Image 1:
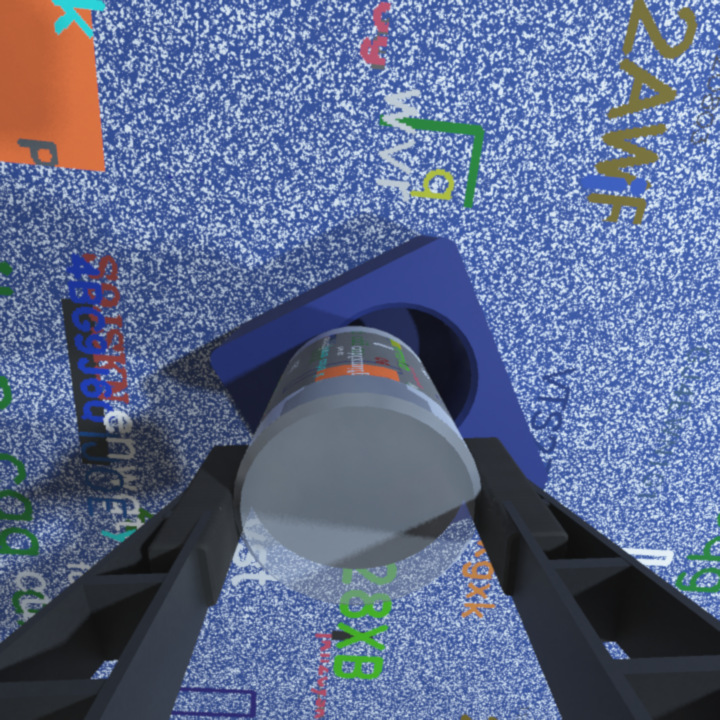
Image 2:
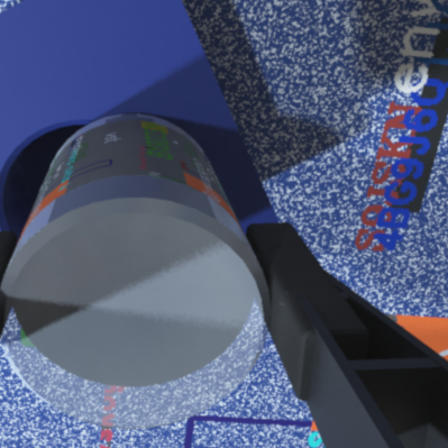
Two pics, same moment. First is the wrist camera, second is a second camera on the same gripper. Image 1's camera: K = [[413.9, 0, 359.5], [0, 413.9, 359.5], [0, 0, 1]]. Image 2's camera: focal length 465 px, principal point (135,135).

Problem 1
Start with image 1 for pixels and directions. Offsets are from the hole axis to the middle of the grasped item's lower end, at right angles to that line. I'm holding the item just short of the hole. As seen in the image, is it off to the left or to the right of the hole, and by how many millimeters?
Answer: To the left, 15.1 mm
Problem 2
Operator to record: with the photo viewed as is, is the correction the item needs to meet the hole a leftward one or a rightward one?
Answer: Rightward
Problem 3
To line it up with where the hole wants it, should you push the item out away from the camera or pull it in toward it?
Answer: Pull in
